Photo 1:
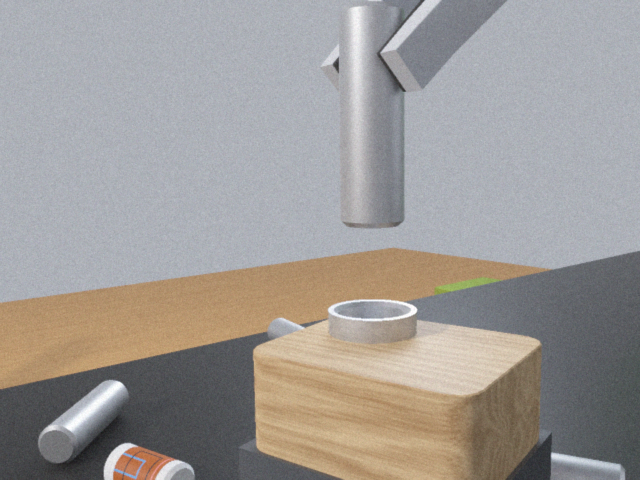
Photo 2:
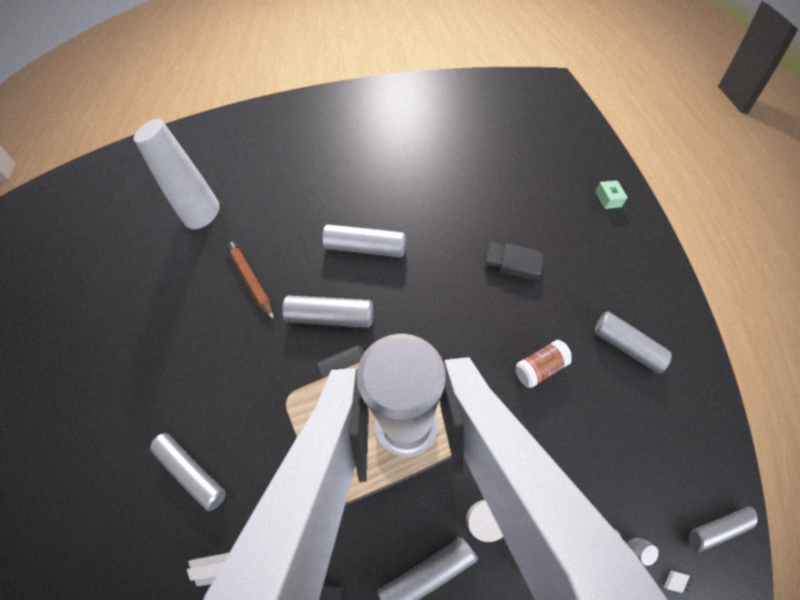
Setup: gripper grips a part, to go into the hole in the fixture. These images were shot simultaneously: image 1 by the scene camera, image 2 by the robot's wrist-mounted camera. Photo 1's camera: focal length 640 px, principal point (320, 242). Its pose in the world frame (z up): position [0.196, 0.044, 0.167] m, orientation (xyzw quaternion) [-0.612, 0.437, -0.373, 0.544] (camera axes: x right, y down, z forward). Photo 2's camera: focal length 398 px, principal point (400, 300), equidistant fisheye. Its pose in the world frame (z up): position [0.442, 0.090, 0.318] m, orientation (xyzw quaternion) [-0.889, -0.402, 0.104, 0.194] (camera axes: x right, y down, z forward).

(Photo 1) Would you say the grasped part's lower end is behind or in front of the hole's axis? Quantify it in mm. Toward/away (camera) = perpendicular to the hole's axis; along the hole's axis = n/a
0.5 mm behind
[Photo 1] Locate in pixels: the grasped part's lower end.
(372, 225)
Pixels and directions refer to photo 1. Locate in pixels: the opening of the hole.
(372, 309)
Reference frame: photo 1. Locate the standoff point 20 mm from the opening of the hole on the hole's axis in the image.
(371, 256)
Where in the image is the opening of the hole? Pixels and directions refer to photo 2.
(406, 425)
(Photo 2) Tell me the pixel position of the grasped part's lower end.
(406, 417)
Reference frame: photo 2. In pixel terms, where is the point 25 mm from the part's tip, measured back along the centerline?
(404, 407)
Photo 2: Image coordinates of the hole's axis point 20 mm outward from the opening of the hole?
(405, 419)
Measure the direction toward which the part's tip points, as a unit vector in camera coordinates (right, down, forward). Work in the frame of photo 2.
[0.03, 0.43, 0.90]
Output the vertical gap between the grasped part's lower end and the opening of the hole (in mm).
31.2
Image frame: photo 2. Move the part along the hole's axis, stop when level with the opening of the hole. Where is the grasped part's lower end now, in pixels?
(406, 426)
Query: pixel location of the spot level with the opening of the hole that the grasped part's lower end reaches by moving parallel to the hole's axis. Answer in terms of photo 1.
(373, 309)
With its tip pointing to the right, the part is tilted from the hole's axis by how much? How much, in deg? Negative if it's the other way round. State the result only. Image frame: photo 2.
0
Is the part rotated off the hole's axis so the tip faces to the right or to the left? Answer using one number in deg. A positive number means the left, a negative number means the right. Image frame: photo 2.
0
